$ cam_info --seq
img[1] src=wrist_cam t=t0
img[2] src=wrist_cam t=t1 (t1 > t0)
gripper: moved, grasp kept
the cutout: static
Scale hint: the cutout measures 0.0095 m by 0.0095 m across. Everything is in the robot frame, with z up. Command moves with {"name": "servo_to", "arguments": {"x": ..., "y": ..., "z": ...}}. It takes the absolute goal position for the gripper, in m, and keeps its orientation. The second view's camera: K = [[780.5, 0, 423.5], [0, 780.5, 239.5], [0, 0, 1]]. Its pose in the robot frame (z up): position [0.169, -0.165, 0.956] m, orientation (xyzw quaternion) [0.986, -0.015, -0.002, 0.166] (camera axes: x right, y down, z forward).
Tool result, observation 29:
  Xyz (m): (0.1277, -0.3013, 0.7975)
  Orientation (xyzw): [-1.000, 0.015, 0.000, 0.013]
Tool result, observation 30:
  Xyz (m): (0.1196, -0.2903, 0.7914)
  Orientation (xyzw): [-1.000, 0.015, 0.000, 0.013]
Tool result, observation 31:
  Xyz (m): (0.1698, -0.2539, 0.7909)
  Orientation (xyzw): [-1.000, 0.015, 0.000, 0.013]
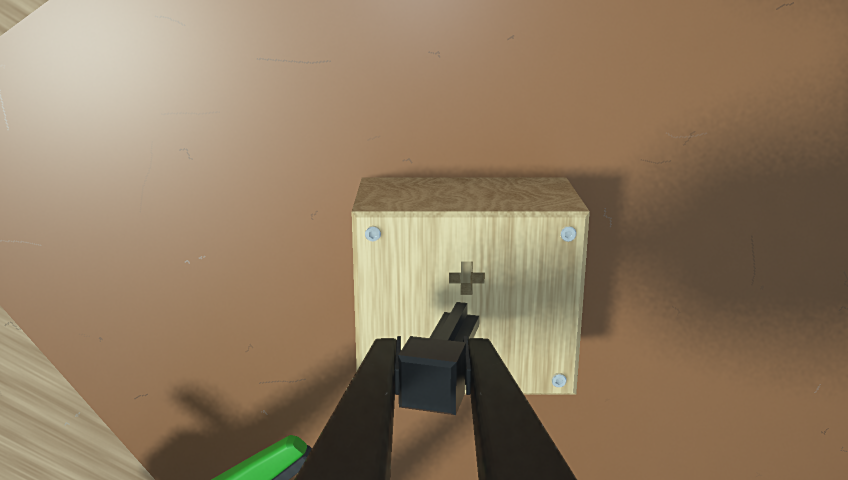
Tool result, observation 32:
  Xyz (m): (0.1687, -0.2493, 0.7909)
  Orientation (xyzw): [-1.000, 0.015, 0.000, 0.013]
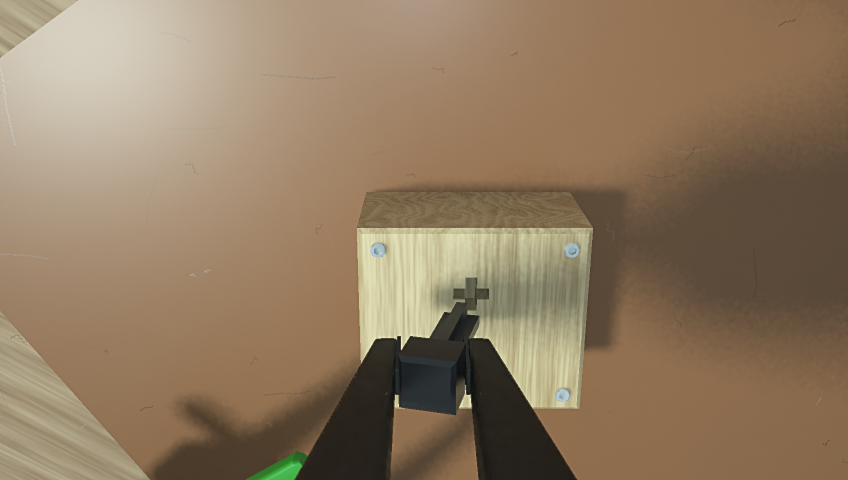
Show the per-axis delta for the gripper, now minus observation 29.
(0.0410, 0.0520, -0.0066)
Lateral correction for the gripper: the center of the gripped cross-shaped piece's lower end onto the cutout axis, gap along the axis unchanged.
{"name": "servo_to", "arguments": {"x": 0.1716, "y": -0.2461, "z": 0.7909}}
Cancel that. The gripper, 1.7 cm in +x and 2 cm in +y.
{"name": "servo_to", "arguments": {"x": 0.1857, "y": -0.2293, "z": 0.7909}}
